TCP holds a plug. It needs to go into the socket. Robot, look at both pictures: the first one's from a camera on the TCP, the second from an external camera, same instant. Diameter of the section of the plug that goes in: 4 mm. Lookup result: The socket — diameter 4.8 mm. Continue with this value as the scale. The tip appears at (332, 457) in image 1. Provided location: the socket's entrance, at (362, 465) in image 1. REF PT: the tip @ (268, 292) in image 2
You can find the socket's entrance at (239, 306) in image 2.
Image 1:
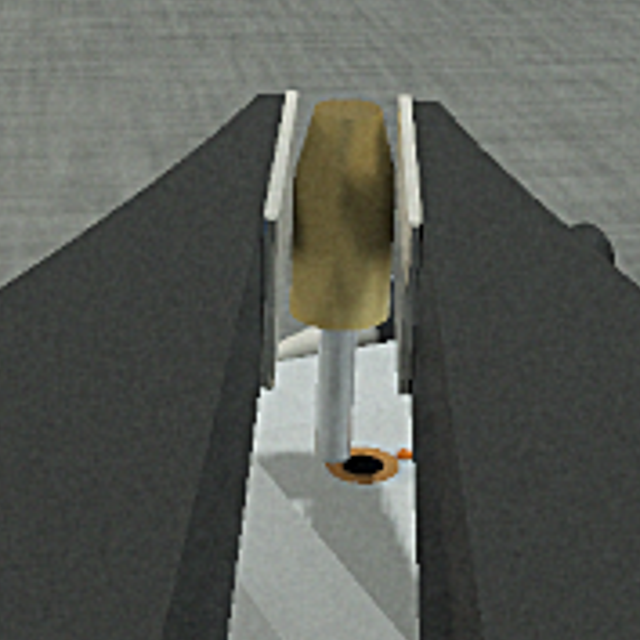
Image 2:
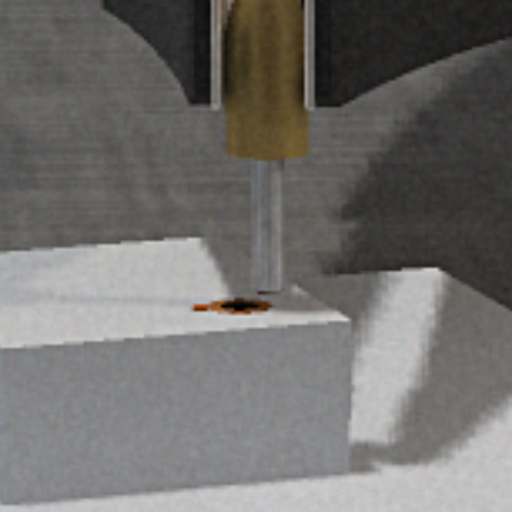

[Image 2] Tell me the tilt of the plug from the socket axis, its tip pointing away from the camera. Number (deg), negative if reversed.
0
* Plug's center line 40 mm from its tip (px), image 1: (348, 110)
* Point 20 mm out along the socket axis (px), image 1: (370, 302)
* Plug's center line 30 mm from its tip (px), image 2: (267, 56)
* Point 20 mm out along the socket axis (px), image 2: (240, 149)
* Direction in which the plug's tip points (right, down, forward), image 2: [0.00, 0.98, 0.21]
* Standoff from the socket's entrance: 1.6 mm
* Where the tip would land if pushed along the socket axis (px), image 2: (268, 304)
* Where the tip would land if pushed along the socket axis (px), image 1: (332, 469)
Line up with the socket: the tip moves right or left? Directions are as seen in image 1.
Right
